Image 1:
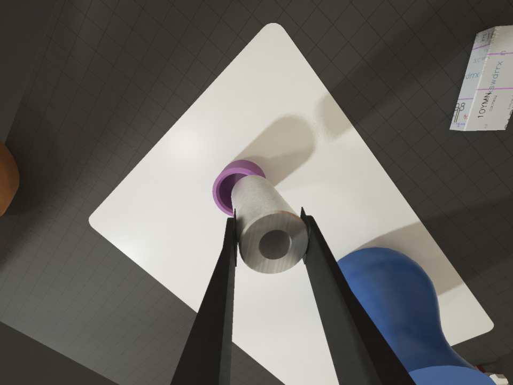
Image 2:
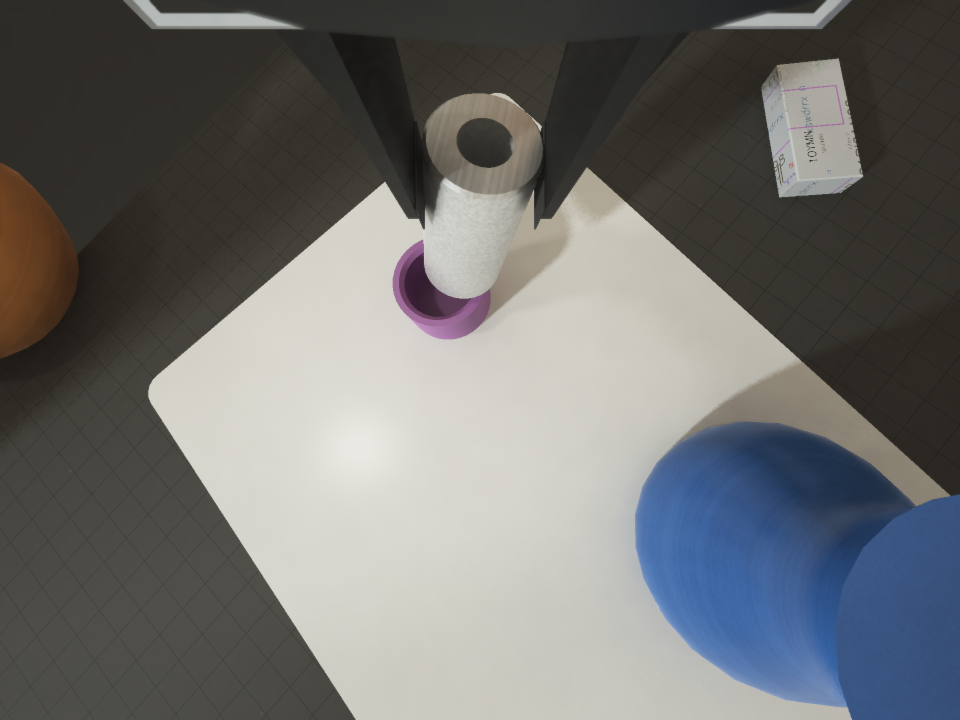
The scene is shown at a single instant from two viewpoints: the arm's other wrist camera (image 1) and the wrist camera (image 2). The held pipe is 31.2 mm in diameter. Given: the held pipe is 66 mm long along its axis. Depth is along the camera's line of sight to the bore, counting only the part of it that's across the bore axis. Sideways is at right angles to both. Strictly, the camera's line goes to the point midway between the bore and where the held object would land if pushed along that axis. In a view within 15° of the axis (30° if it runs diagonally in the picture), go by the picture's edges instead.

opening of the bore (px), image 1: (238, 193)
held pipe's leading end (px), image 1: (252, 196)
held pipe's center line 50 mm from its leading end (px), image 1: (267, 228)
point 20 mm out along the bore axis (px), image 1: (234, 204)
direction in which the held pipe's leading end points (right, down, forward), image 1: [-0.15, -0.30, 0.94]
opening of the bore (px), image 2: (438, 280)
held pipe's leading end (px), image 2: (462, 262)
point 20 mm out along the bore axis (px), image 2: (428, 261)
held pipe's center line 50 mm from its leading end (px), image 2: (477, 183)
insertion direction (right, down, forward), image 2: [0.11, 0.17, 0.98]
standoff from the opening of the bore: 11.0 mm
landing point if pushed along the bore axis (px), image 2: (465, 272)
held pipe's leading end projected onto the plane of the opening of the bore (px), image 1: (253, 190)
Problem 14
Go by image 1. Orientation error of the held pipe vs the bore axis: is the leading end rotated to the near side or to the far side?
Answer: far side
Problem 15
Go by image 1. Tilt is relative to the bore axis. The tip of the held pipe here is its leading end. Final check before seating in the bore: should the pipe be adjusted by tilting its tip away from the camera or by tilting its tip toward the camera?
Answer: It should be adjusted by tilting its tip 7° toward the camera.
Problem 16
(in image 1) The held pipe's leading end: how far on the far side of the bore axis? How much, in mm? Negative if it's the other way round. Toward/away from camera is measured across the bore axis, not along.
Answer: -6.2
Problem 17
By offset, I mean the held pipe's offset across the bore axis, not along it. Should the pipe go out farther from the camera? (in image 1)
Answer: Yes
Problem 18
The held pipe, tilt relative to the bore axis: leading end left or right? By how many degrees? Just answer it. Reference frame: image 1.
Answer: left, 11 degrees
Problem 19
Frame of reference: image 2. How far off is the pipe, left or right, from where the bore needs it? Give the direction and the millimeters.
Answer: 12.1 mm right
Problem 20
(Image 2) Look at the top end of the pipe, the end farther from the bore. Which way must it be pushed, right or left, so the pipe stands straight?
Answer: Left
